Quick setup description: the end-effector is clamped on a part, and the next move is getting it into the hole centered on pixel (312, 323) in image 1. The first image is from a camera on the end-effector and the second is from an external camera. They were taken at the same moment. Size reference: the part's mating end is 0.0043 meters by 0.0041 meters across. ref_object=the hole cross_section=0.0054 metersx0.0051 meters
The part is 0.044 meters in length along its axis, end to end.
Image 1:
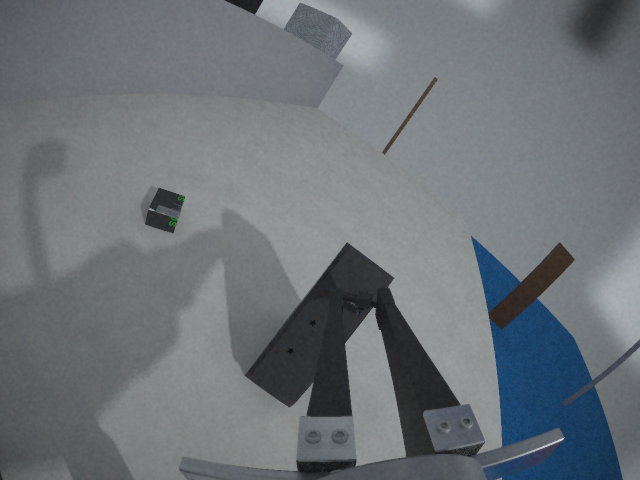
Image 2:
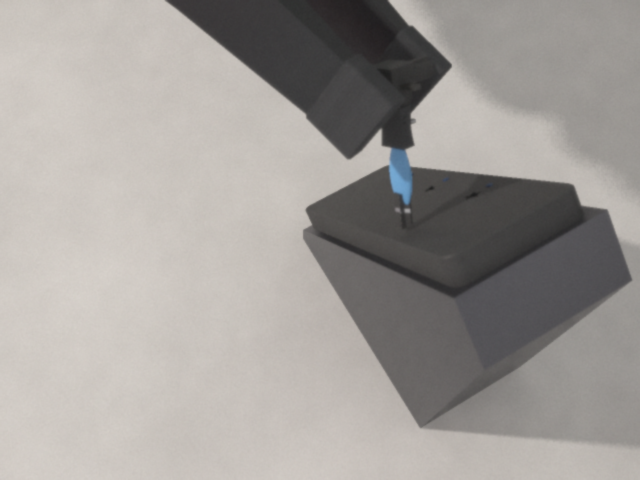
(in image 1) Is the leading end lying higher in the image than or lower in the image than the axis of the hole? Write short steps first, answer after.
Leading end at (358, 312), hole at (312, 323)
Gap along the axis ≈ 1.1 mm
Pushed straight in, it lands at (357, 312)
Its miss has a component of 10.6 px toward the top of the picture
Scale that way ≈ 1.37 px/mm
Offset = 10.6 / 1.37 = 7.7 mm
Answer: Higher

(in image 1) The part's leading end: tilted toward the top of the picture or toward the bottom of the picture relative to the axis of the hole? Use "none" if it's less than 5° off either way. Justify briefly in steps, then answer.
Leading end at (358, 312)
30 mm back along its center line: (362, 304)
If it were straight, that would be at (364, 319)
The difference has a component of 14.9 px toward the top of the picture
At about 1.61 px/mm, that's 14.9 / 1.61 = 9.3 mm
Its rear end leans asin(9.3 / 30) = 18° that way, so its leading end points toward the bottom of the picture
Answer: Down

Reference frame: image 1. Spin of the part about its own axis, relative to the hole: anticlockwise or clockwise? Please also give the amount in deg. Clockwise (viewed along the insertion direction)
Hard to tell from this view: probably between 3° clockwise and 27° anticlockwise. I'd look again from closer, or from another side.
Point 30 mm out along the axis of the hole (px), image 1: (311, 332)
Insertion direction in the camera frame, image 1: [0.01, 0.09, 1.00]
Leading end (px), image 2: (405, 226)
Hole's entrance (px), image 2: (430, 188)
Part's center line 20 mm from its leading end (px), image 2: (398, 156)
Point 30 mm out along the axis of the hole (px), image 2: (393, 99)
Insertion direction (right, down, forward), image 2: [0.41, 0.88, 0.25]
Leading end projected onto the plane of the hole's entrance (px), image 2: (407, 229)
